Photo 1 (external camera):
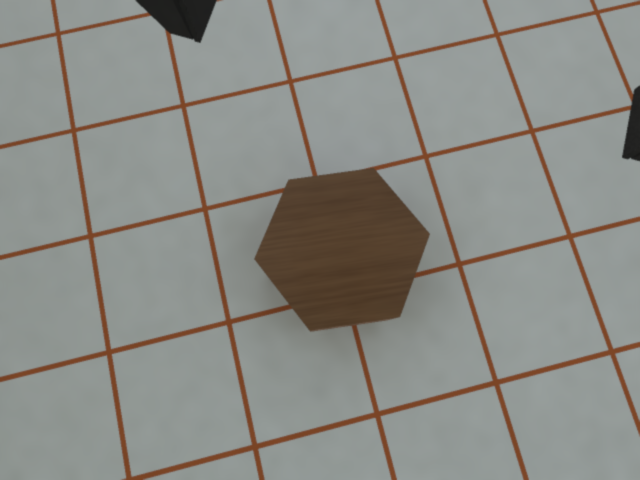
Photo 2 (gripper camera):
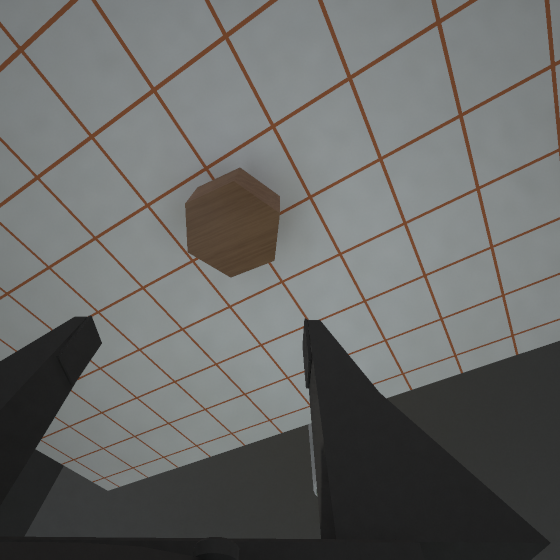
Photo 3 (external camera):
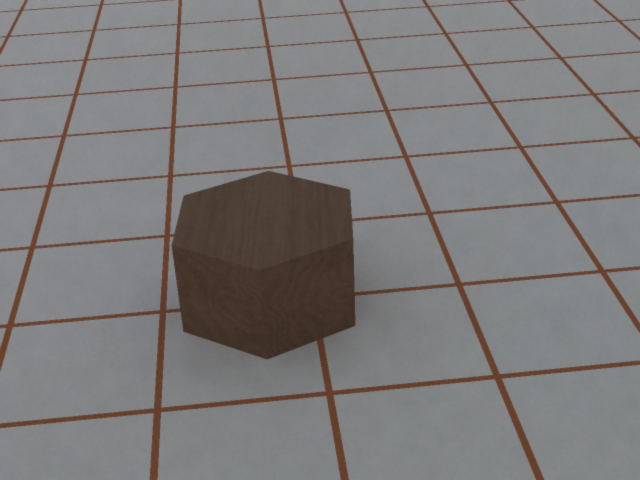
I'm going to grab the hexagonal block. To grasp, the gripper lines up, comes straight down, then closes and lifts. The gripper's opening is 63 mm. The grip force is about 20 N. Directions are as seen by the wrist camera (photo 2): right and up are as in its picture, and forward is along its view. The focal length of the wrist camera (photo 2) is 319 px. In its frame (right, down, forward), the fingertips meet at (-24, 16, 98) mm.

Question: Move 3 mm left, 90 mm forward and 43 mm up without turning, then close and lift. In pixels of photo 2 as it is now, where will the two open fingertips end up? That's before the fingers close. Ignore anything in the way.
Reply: (179, 232) and (286, 233)

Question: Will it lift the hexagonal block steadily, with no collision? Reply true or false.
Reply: true

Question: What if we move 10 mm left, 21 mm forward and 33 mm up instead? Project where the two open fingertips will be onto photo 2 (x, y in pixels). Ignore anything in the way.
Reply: (101, 230) and (271, 233)

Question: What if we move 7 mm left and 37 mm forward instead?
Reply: (130, 316) and (279, 318)

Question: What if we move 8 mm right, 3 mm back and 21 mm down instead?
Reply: (119, 402) and (332, 404)

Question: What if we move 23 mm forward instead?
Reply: (132, 320) and (298, 322)
